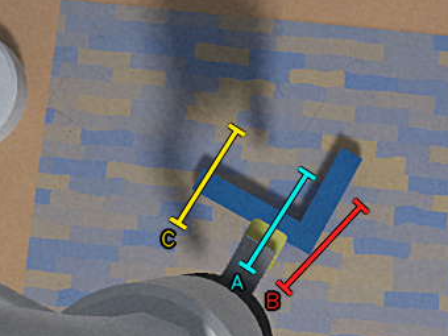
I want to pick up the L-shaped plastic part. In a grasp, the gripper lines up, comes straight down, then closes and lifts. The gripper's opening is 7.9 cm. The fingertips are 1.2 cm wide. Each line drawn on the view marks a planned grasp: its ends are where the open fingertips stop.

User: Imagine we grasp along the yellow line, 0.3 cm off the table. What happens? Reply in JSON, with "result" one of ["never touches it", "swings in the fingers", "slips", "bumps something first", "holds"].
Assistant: {"result": "holds"}
